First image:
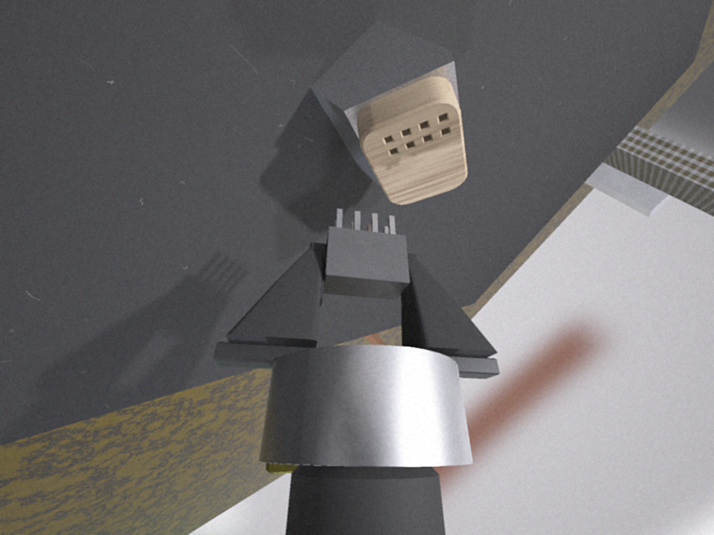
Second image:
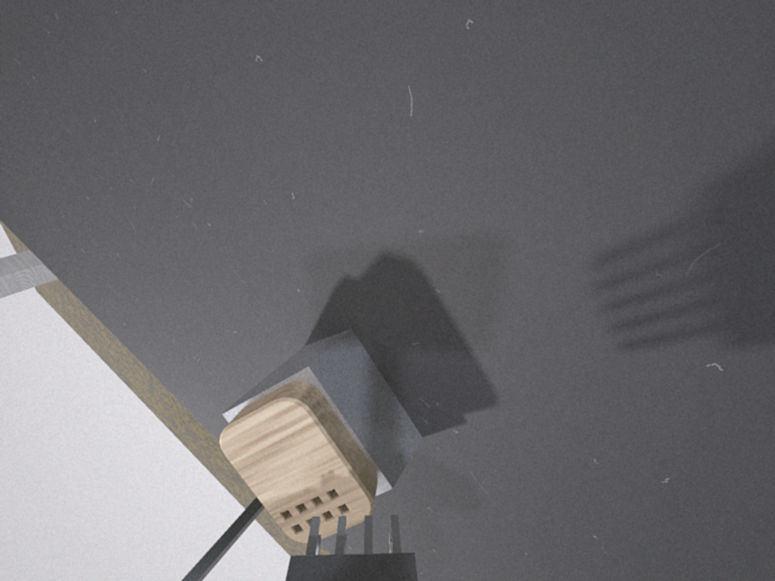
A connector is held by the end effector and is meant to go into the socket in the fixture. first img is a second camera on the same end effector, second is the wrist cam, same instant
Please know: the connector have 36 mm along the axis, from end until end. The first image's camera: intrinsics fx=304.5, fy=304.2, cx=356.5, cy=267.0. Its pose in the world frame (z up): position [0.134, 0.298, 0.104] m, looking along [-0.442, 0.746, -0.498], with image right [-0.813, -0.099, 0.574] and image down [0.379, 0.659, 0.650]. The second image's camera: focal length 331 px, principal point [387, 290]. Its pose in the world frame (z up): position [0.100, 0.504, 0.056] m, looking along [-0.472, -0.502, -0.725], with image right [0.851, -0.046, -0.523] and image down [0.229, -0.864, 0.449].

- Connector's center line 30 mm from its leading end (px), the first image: [364, 275]
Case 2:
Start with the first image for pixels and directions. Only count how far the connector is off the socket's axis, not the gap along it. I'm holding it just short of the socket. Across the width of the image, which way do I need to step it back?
To the right.
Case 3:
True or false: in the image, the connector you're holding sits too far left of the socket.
True
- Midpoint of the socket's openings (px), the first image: [417, 136]
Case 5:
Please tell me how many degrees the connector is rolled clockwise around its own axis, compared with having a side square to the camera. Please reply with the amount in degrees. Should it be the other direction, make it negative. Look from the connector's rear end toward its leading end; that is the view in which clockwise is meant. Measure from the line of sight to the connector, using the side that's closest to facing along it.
12.1
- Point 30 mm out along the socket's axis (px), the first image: [431, 191]
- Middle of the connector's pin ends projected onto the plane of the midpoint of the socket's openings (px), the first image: [357, 174]
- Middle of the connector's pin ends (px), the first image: [363, 219]
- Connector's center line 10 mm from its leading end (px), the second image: [353, 562]
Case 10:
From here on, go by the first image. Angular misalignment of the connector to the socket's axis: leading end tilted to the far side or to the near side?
Far side
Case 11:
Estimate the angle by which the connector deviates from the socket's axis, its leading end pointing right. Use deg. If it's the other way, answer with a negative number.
5.3
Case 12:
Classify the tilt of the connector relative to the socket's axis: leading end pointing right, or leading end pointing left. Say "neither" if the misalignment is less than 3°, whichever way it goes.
Right
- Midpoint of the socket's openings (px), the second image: [314, 512]
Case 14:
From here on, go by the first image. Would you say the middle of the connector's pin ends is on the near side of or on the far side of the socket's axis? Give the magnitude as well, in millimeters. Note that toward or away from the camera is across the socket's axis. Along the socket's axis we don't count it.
Far side, 15 mm
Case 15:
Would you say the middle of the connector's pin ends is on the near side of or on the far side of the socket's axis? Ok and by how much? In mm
Far side, 15 mm
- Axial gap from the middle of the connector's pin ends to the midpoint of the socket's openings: 27 mm
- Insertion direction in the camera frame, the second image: [0.10, -0.23, 0.97]
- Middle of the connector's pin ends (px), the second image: [355, 527]
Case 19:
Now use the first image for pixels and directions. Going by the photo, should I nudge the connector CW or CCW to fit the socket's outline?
Nudge it 33.7° CCW.
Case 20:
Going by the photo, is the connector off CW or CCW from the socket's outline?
It's off 33.7° CW.
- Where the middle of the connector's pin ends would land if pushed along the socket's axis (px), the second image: [368, 464]
